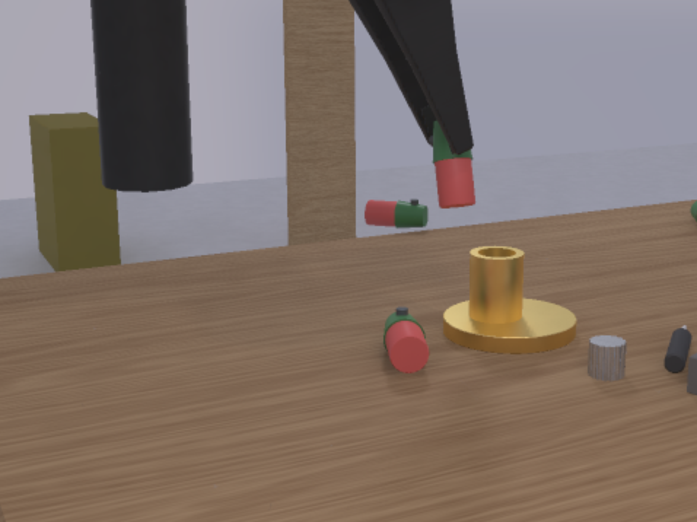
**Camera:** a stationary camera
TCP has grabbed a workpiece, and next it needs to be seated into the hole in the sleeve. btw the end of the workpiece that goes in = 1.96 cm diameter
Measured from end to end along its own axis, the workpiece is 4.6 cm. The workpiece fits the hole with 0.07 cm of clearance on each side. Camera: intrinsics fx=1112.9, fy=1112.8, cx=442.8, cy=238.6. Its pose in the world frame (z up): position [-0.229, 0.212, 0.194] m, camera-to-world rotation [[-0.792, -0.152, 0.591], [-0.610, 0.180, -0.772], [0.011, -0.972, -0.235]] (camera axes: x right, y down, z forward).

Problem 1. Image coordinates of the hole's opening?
[496, 252]

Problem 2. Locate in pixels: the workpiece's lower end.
[457, 205]

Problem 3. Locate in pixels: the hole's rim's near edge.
[497, 257]

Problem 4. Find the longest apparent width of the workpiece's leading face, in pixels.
35 px

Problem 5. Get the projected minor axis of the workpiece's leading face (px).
3 px

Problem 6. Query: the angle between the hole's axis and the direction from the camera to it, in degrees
76 degrees

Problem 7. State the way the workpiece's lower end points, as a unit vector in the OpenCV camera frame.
[0.10, 0.99, -0.06]

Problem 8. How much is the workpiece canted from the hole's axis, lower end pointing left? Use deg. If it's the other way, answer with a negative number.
-7

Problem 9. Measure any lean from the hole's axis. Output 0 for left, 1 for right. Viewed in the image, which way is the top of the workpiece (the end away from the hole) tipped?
0

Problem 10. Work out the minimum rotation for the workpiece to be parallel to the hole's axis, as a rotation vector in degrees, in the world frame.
[-9, -16, 0]

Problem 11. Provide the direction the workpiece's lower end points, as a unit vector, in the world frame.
[-0.27, 0.16, -0.95]

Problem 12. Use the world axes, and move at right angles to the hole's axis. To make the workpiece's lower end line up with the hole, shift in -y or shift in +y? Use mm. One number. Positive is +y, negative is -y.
-19.9

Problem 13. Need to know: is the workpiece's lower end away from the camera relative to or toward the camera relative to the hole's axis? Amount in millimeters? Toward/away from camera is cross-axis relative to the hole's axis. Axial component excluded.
Can't tell exactly from this view: somewhere between 14.0 mm toward and 0.0 mm. A closer look or another angle would help.

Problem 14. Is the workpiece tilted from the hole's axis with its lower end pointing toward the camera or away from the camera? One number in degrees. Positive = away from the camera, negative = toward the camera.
-17

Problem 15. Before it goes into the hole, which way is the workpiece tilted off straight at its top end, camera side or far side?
Far side
